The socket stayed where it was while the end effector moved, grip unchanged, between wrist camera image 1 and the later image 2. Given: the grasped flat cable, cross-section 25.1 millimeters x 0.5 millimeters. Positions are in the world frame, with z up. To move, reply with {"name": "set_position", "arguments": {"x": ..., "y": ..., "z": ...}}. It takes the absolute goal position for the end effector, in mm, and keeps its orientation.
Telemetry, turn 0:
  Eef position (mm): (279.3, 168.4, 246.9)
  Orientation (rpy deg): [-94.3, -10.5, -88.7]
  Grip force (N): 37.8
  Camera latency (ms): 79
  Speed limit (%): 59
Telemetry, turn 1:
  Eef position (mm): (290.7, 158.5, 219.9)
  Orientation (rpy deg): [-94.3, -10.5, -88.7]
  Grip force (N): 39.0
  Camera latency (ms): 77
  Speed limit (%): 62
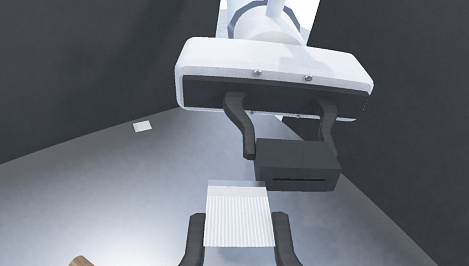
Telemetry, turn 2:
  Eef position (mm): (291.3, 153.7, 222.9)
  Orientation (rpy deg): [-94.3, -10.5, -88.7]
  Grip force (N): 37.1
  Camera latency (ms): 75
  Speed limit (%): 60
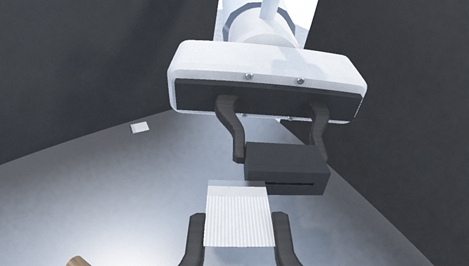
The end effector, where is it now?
(291.3, 153.7, 222.9)
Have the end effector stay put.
{"name": "set_position", "arguments": {"x": 291.3, "y": 153.7, "z": 222.9}}
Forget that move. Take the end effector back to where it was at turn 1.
{"name": "set_position", "arguments": {"x": 290.7, "y": 158.5, "z": 219.9}}
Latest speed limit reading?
60%
